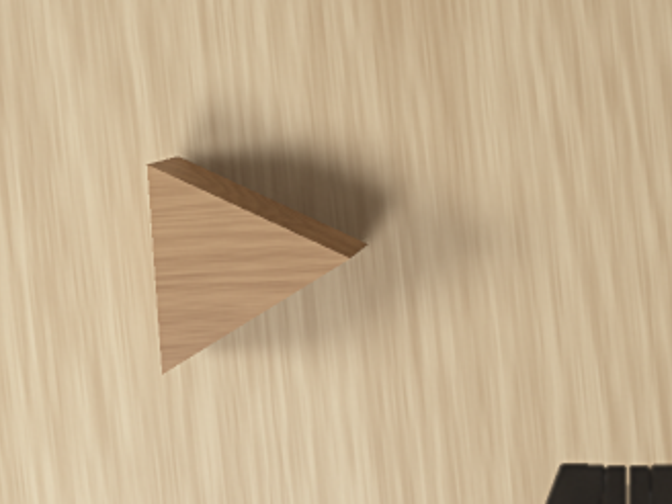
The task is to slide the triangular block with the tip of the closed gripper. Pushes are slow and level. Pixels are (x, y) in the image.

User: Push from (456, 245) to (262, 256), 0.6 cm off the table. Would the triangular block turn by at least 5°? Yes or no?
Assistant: No
